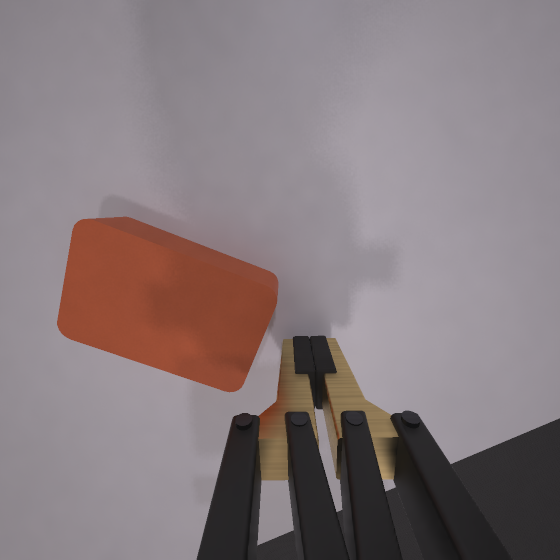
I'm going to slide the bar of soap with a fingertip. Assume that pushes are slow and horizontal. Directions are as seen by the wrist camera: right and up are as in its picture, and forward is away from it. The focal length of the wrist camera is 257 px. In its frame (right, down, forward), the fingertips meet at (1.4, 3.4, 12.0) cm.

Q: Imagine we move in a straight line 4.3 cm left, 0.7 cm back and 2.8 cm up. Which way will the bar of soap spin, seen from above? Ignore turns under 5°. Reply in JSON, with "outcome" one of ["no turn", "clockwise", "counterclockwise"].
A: {"outcome": "counterclockwise"}

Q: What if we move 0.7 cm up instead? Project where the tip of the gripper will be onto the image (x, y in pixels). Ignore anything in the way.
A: (309, 338)

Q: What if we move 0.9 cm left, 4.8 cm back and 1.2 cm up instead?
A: (297, 357)
